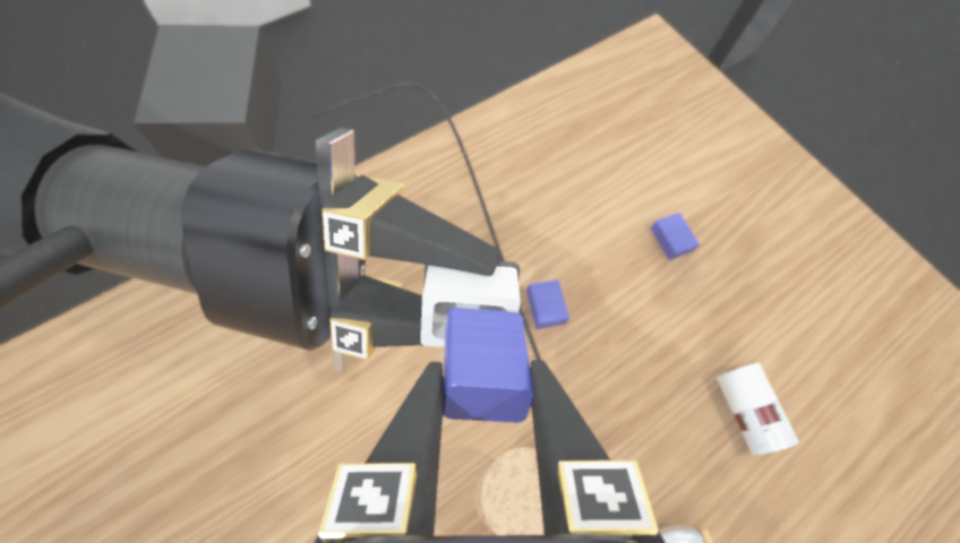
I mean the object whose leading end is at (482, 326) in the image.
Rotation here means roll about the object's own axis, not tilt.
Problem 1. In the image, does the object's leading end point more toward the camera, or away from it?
away

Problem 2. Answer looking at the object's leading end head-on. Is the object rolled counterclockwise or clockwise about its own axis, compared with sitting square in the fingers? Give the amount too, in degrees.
9.6° counterclockwise

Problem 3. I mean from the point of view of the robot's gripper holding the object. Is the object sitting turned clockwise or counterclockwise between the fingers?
clockwise

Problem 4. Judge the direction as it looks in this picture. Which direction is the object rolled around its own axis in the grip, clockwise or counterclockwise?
clockwise
